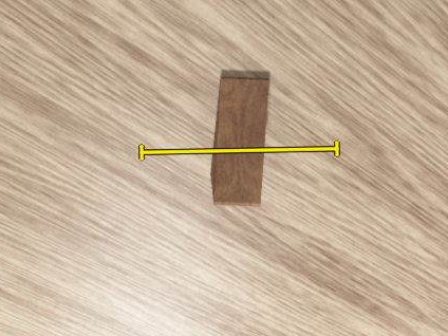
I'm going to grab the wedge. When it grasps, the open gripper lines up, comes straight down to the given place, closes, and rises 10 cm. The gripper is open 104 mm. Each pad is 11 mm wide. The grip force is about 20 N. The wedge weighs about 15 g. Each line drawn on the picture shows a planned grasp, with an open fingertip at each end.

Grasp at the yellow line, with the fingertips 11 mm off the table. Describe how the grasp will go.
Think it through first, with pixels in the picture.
Open fingertips: (141, 152) and (336, 148)
Way in: clear.
The fingers overlap it by 12 mm from their tips.
Width at the pads: 24 mm
Once gripped, the pads press on it head-on.
Weight: about 15 g
Center of mass: (237, 151), 1 mm horizontally from the middle of where it's gripped
The pads can hold that.
Answer: It's held firmly, and lifts cleanly.
